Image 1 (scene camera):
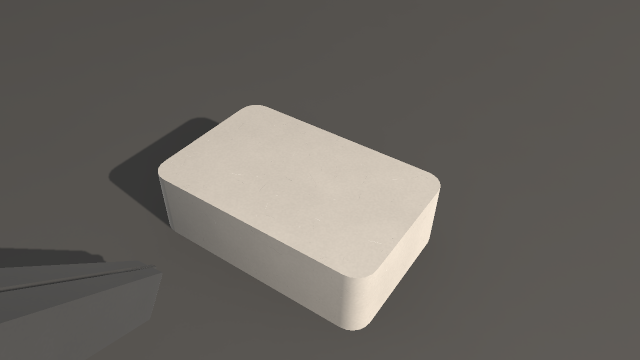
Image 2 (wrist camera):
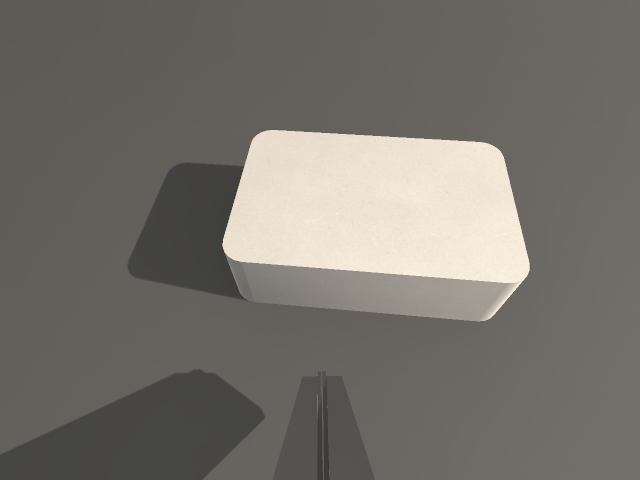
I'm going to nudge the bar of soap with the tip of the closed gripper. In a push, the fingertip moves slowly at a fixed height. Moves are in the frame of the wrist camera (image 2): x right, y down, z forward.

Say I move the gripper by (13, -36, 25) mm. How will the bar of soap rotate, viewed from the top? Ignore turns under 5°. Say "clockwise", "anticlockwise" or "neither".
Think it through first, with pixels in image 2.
The push goes from (322, 395) to (366, 235).
In image 2, it goes mostly up.
The center of mass is at (370, 220). Projected to the push's height, it's at (371, 210).
The push's line passes through the center of mass.
Pushing up, through the center of mass, slides it with almost no turn.
Answer: neither
